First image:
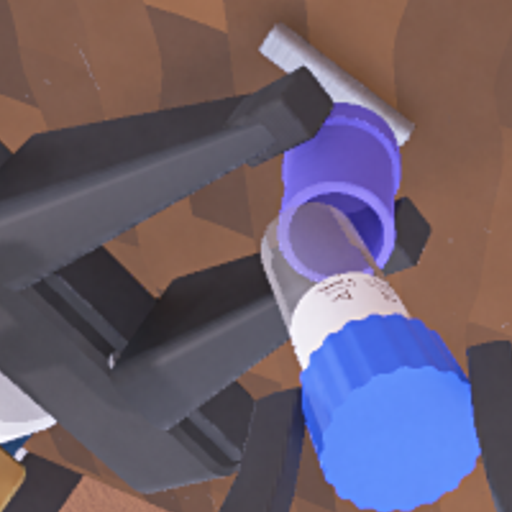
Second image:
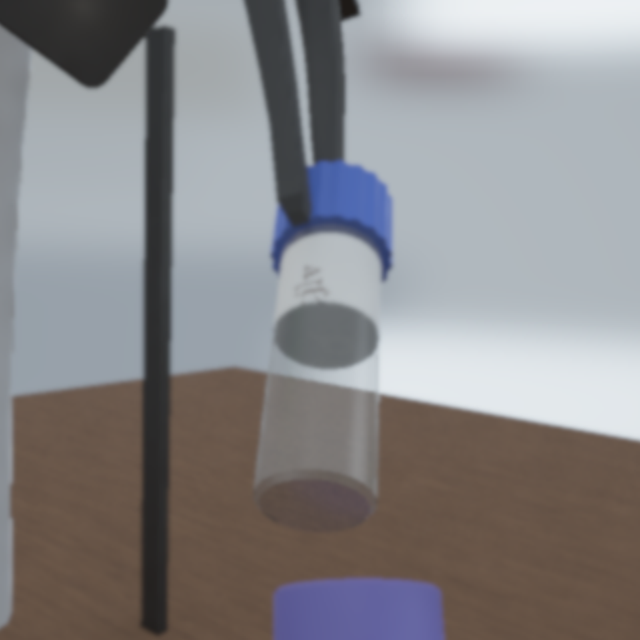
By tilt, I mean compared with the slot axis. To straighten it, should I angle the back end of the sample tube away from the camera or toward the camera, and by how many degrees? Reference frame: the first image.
Away from the camera, 7 degrees

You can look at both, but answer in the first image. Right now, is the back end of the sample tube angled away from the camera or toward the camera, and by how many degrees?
Toward the camera, 7 degrees

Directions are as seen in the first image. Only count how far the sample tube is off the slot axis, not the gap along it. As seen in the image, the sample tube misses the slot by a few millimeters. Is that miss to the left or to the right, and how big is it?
To the left, 4.7 mm

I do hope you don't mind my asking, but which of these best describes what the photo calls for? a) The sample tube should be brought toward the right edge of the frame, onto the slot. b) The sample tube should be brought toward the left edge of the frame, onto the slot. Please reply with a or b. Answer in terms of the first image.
a

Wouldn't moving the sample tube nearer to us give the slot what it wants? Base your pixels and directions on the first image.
No

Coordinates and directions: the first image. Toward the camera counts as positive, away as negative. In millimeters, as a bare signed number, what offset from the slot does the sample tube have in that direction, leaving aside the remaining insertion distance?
3.1

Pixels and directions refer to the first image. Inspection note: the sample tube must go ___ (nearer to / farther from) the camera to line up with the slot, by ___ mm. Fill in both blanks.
Farther from, 3.1 mm

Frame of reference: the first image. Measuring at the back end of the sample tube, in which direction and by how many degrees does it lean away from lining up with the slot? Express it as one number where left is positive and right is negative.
-14°

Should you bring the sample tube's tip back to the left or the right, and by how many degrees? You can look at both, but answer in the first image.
The right, 14°

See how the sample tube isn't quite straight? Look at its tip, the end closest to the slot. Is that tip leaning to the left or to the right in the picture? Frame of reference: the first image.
Left
